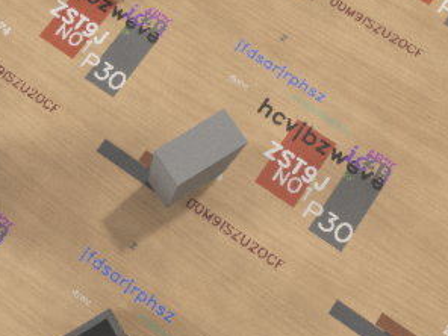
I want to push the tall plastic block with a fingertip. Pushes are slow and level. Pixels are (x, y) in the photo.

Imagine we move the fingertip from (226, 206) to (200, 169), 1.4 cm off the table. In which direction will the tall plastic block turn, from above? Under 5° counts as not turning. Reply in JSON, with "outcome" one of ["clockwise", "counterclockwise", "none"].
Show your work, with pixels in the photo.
In the photo, it goes mostly up.
The center of mass is at (192, 163). Projected to the push's height, it's at (188, 171).
The push's line passes right of the center of mass.
Pushing up, right of the center of mass, turns it counterclockwise.
Answer: {"outcome": "counterclockwise"}
